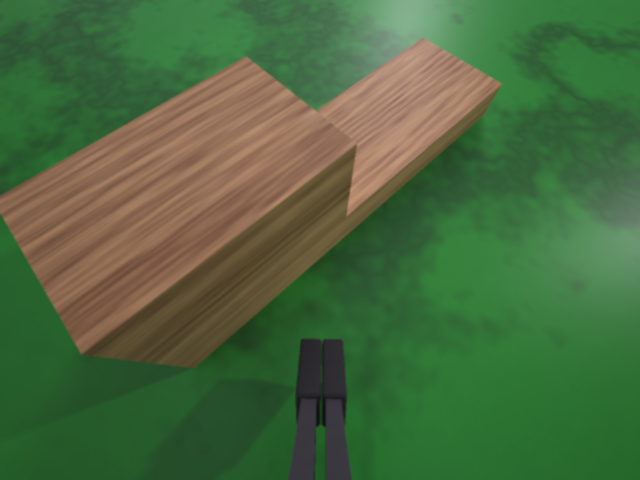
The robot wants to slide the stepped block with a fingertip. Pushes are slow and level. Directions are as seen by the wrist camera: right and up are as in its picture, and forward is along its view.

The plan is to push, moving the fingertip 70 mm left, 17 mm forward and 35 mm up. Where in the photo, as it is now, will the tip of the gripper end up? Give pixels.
(109, 227)

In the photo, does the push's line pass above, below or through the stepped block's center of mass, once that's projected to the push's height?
Below it

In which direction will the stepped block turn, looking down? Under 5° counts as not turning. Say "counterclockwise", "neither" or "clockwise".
clockwise
